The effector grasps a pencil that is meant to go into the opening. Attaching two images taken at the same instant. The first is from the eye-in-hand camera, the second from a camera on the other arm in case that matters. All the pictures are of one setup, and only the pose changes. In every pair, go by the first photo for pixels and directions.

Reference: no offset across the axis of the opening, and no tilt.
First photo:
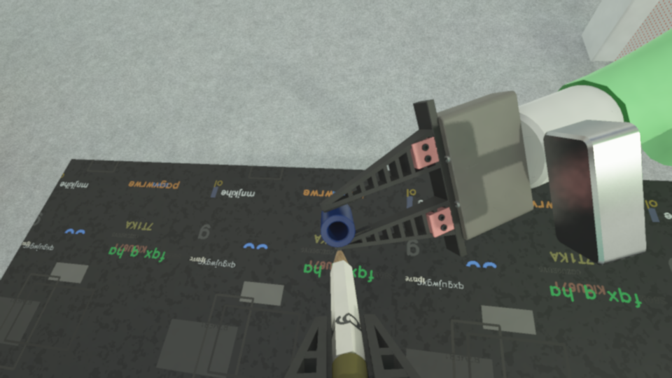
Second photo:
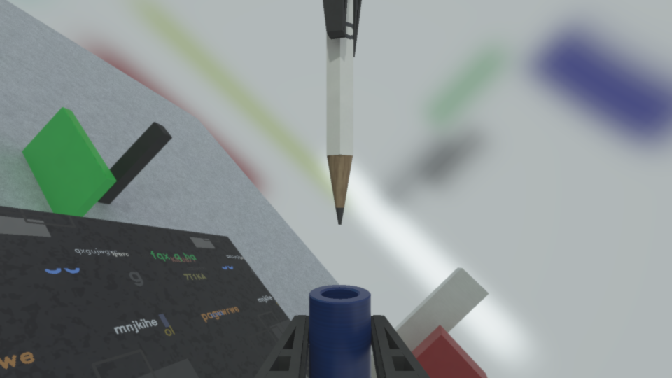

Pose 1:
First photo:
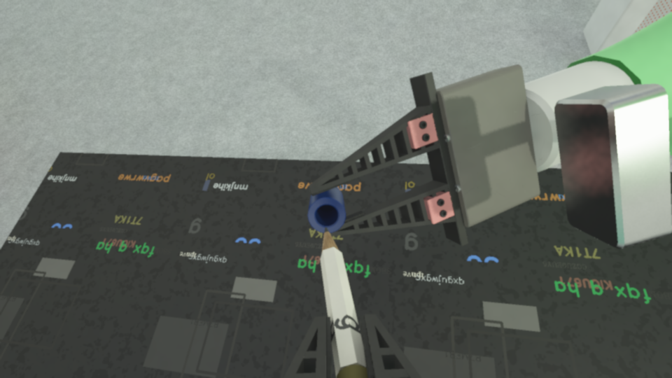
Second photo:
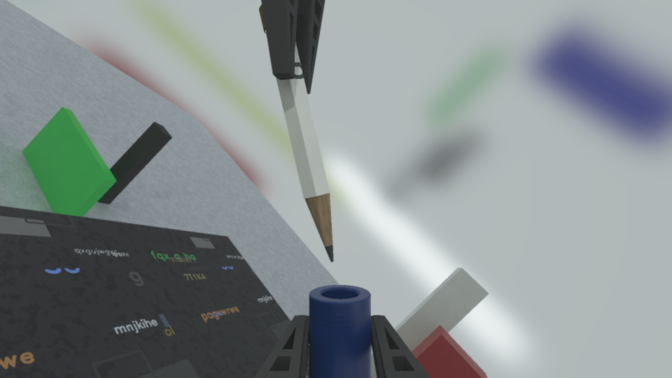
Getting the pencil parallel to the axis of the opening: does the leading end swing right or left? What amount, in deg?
Right, 6.0°
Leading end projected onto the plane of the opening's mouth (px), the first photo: (325, 220)

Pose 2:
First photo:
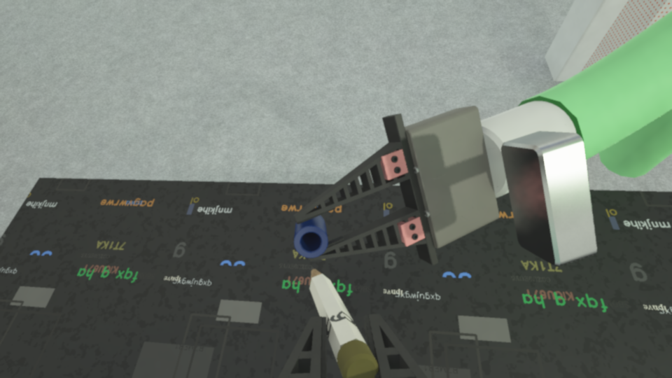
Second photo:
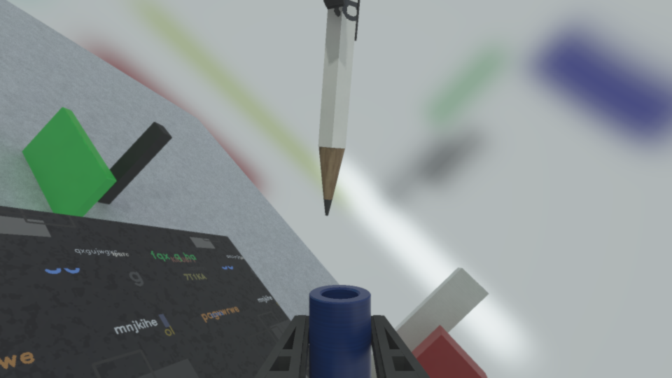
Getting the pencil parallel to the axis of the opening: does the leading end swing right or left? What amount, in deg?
Right, 8.0°
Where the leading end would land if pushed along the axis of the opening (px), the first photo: (311, 249)

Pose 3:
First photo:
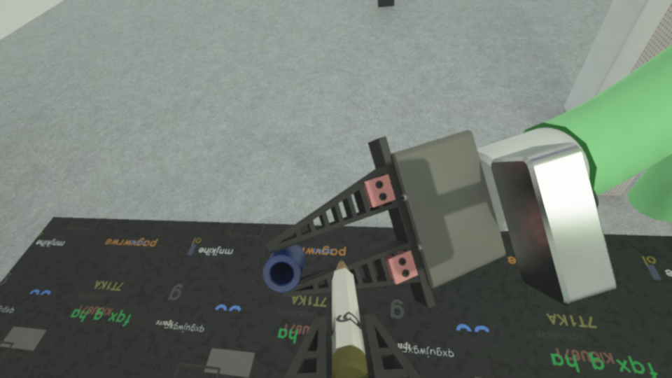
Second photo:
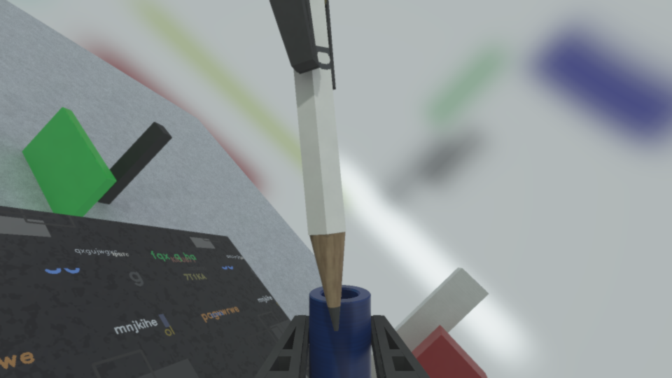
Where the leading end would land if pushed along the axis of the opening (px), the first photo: (341, 259)

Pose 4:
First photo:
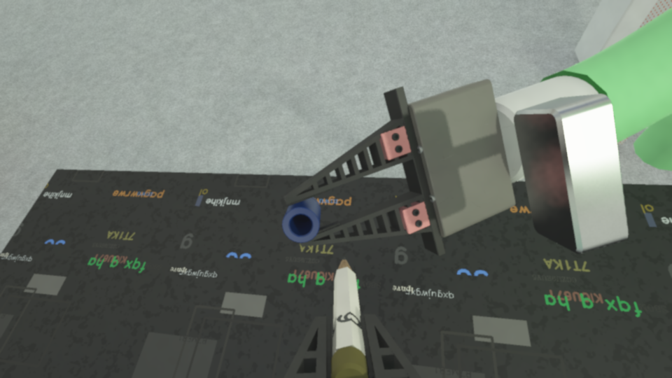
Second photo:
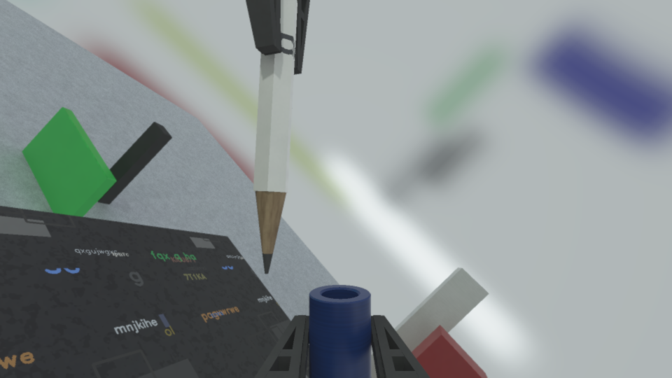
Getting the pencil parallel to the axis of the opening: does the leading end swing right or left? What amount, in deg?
Left, 1.8°
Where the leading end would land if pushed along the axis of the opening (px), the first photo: (343, 250)
